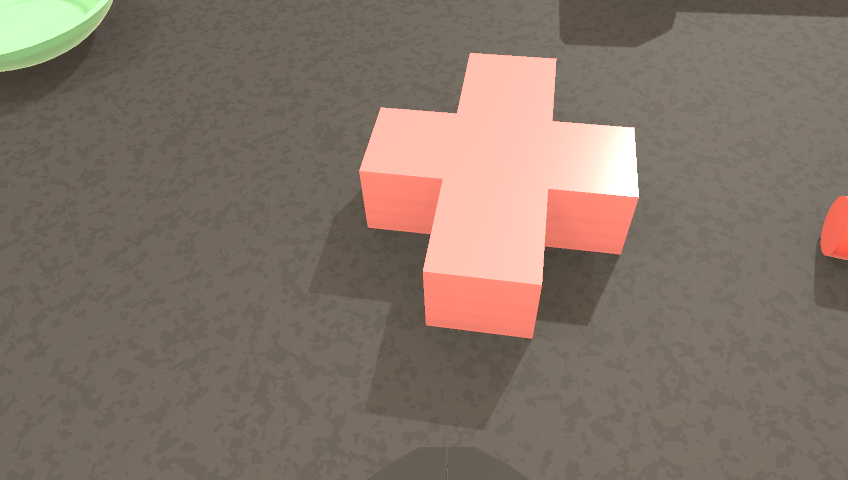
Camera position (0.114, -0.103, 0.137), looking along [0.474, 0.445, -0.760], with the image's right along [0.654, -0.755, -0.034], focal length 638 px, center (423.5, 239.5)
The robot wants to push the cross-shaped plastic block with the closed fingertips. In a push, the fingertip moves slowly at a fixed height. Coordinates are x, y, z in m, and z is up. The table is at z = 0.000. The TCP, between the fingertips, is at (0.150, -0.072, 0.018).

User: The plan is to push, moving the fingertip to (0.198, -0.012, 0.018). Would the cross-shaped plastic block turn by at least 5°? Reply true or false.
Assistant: true

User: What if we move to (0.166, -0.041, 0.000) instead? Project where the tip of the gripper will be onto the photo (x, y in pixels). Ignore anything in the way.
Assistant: (388, 355)

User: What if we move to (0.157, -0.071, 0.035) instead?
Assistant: (465, 382)

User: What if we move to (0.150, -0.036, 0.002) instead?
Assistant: (328, 385)
